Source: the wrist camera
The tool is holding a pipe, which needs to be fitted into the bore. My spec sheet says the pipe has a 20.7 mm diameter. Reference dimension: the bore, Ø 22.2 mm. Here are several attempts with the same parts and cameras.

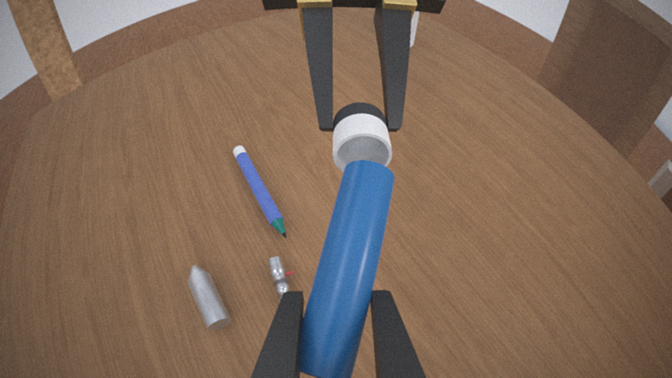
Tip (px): (369, 174)
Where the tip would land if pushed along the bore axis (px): (367, 158)

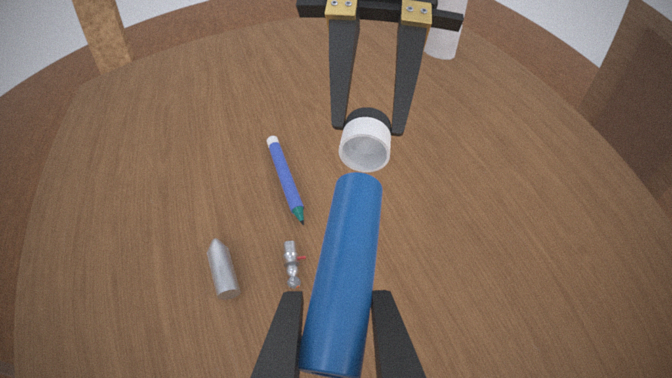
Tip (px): (358, 188)
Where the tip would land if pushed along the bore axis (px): (364, 154)

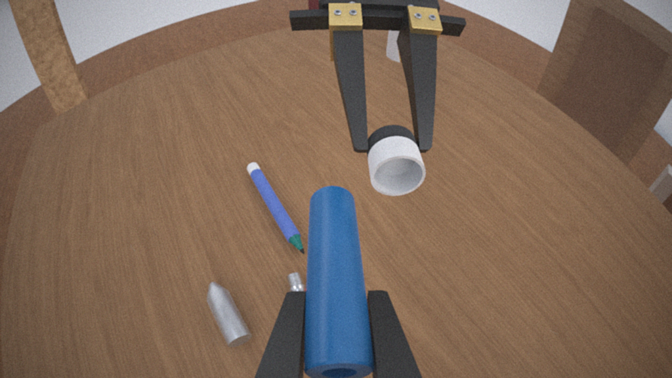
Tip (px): (332, 203)
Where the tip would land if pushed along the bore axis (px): (332, 196)

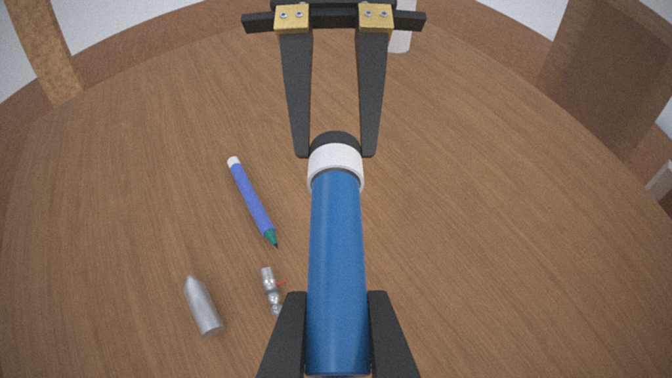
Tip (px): (335, 187)
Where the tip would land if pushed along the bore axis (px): (335, 185)

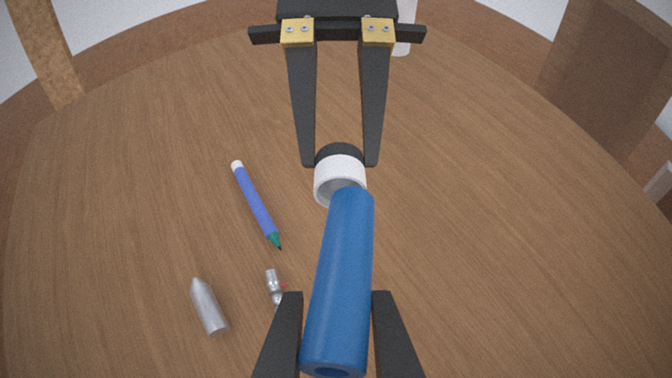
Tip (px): (352, 203)
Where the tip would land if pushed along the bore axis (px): (351, 195)

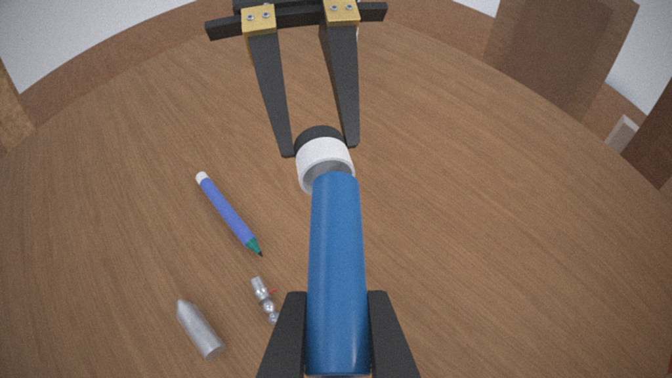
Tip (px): (335, 187)
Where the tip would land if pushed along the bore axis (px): (333, 180)

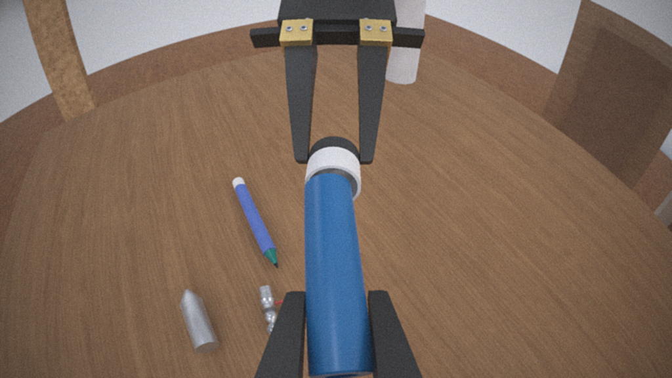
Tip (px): (327, 189)
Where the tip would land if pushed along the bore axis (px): (327, 187)

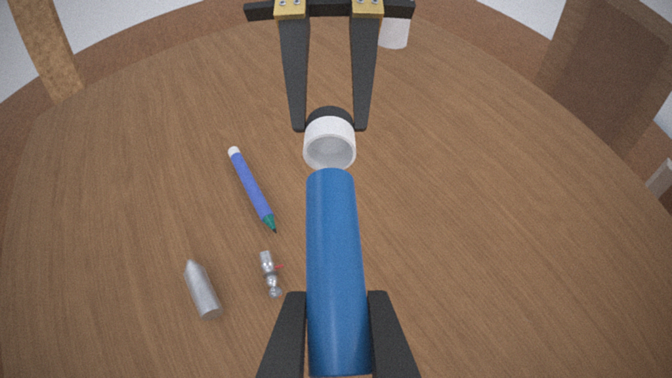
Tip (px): (330, 183)
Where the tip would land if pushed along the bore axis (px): (330, 154)
